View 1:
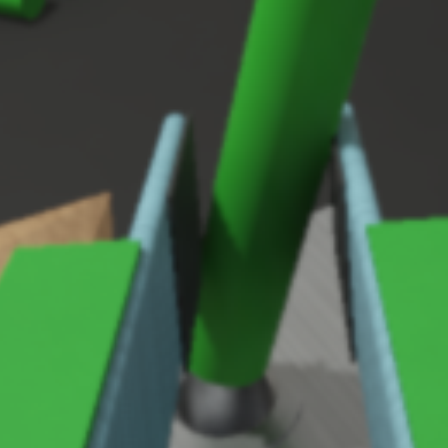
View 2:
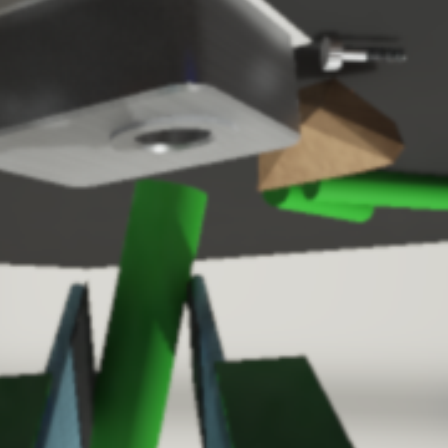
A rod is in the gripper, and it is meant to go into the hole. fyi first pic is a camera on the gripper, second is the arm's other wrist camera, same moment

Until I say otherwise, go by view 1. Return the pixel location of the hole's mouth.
(223, 392)

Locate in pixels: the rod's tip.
(224, 350)

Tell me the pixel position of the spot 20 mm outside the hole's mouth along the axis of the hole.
(211, 307)

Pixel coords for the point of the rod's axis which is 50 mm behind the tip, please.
(289, 100)

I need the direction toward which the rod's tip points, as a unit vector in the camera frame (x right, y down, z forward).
[-0.19, 0.81, 0.55]

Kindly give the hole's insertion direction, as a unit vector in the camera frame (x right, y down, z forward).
[0.07, 0.82, 0.56]

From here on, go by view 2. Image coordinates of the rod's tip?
(171, 189)

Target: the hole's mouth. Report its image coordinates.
(173, 140)

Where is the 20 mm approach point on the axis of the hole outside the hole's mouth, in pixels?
(180, 236)

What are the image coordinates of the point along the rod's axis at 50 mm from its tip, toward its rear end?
(122, 434)

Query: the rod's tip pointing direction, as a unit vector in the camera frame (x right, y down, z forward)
[0.20, -0.97, 0.12]

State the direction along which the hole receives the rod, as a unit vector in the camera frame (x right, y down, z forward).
[-0.07, -0.99, 0.14]

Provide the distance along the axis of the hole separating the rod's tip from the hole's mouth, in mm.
10.3 mm

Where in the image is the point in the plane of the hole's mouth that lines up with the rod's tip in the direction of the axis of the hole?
(167, 140)

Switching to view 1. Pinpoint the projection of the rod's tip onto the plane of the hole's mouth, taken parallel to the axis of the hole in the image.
(230, 392)

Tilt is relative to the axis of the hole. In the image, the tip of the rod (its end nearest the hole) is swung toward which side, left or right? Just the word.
left

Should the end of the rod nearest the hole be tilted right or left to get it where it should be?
right
